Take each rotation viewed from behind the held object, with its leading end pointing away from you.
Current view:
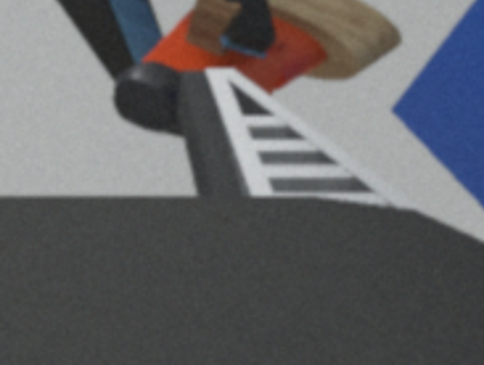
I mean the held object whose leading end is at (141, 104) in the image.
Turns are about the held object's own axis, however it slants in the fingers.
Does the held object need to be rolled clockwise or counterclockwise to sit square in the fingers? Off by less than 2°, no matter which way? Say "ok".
Counterclockwise
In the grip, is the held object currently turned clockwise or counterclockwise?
Clockwise
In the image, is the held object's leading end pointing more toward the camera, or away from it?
Toward
